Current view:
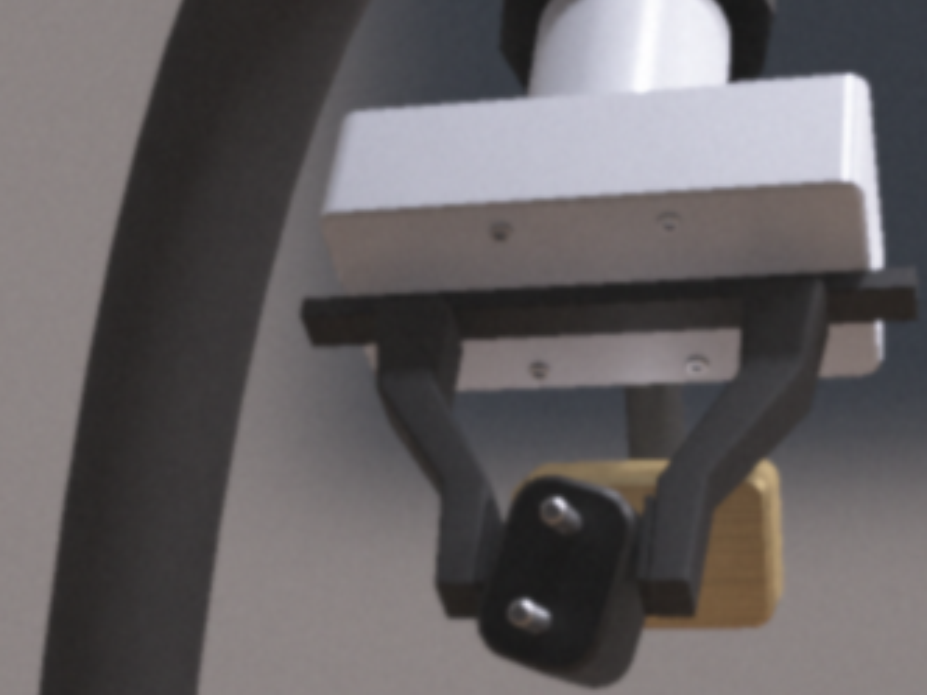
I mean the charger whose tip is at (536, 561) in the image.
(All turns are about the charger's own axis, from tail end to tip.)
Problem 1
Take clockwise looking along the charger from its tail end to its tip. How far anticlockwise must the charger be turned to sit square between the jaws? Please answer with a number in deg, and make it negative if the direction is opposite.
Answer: -17
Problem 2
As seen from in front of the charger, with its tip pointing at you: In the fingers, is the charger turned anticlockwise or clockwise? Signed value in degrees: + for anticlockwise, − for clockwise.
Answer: -17
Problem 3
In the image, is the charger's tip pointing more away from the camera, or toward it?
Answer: toward
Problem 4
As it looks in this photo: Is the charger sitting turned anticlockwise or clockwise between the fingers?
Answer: clockwise
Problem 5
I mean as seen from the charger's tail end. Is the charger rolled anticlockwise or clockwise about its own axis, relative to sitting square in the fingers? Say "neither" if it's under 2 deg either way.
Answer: anticlockwise
